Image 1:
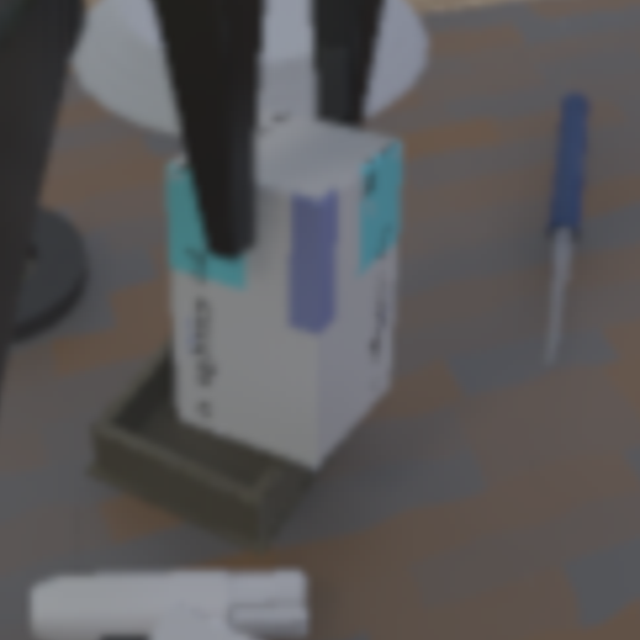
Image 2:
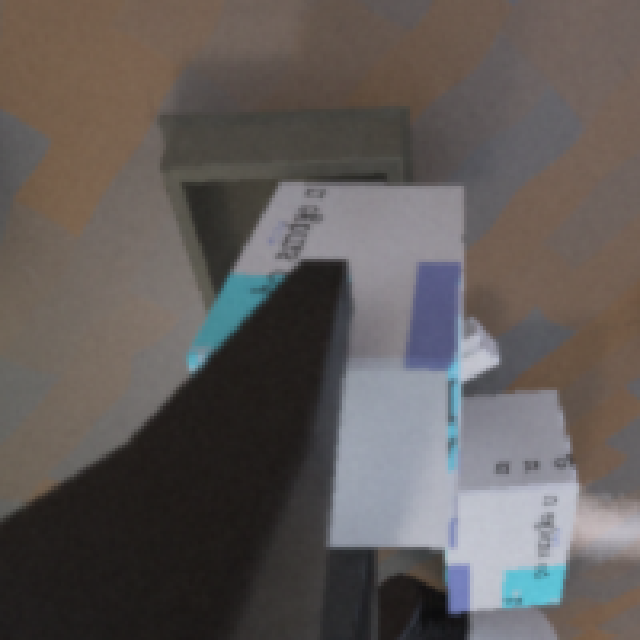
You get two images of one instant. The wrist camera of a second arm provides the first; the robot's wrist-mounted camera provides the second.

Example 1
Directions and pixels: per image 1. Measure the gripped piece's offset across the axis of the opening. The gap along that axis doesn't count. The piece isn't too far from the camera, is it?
No, it isn't.
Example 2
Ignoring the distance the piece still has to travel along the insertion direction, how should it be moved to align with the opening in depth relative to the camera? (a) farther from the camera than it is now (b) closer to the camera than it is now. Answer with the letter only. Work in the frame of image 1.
a
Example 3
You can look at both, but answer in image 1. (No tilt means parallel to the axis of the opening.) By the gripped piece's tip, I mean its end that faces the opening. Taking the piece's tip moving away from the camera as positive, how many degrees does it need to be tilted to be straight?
13°
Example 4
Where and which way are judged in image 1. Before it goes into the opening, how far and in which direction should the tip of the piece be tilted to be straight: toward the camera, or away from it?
13° away from the camera
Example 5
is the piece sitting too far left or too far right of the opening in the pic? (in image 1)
too far right
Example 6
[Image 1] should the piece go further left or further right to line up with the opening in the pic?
further left
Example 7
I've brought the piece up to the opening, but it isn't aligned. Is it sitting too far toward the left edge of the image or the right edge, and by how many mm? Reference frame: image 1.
The right edge, 13.8 mm
